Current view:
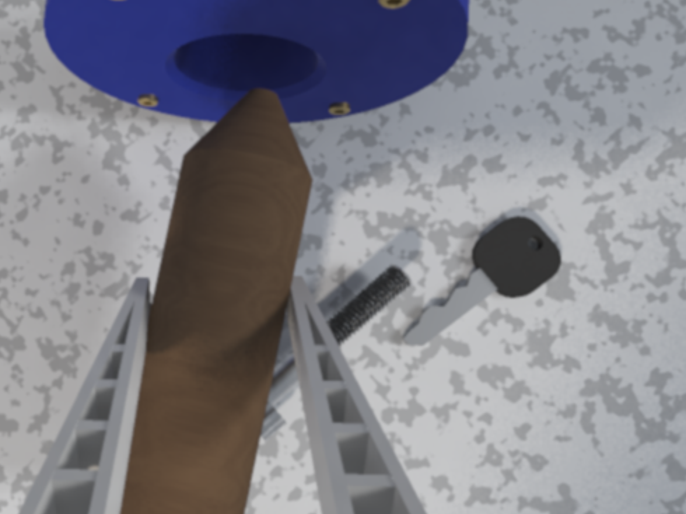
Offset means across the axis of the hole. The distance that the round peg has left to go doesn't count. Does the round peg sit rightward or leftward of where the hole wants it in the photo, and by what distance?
Rightward, 5 mm
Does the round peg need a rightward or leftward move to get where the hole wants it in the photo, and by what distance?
Leftward, 5 mm
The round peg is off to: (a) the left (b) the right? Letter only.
b
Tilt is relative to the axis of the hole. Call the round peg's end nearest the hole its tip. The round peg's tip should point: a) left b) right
a
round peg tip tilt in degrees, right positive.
7.8
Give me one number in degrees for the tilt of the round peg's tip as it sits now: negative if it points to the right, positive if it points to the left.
-7.8°
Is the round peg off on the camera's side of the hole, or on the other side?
the camera's side
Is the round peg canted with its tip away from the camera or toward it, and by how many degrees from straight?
Tip toward the camera, 1.6°
